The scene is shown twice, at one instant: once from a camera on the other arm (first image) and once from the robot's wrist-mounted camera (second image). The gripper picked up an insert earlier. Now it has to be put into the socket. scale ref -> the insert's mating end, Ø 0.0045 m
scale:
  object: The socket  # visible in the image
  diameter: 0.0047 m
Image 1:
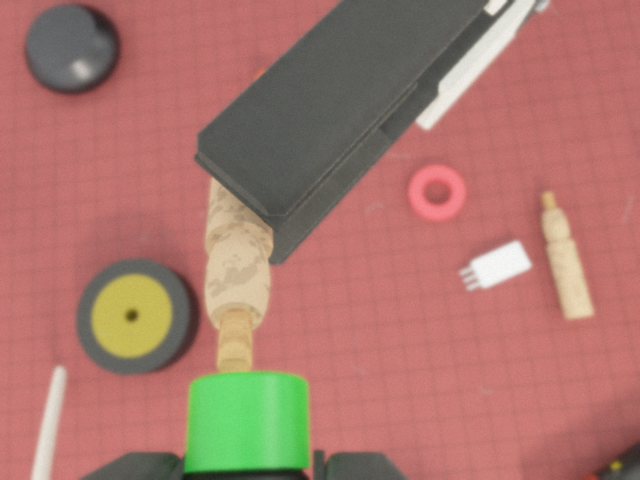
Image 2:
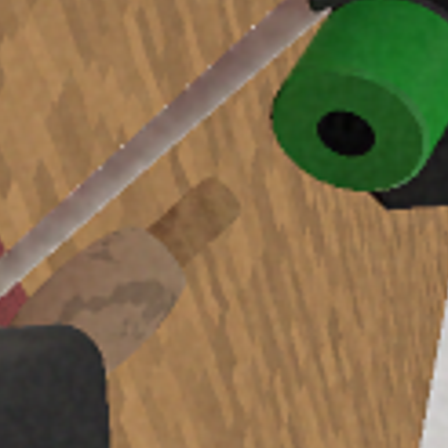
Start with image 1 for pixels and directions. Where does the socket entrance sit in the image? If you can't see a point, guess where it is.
(249, 382)
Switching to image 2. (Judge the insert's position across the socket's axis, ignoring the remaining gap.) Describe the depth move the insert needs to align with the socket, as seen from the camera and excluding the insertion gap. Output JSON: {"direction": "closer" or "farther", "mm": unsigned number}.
{"direction": "closer", "mm": 8.9}
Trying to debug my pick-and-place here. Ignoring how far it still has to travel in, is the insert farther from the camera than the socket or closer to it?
Farther
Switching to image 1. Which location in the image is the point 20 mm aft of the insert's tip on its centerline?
(238, 257)
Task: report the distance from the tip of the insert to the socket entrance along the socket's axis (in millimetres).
3.9
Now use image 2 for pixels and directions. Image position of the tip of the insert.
(222, 196)
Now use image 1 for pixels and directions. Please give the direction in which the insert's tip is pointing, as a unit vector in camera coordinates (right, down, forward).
[0.08, 0.69, -0.72]
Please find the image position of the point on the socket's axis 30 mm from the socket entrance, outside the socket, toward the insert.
(253, 153)
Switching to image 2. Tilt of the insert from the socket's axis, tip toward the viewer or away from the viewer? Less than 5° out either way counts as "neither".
Toward
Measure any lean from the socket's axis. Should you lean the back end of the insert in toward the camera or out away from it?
toward
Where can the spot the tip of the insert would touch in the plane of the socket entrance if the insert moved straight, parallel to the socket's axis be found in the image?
(241, 166)
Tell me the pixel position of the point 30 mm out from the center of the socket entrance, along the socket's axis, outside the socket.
(177, 404)
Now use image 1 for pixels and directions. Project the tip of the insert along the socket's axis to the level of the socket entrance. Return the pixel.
(233, 397)
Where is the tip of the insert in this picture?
(234, 367)
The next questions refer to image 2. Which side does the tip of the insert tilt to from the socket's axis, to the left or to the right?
Right
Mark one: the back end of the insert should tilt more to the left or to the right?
right
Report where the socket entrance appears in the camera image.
(345, 134)
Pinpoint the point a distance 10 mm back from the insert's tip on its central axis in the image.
(137, 273)
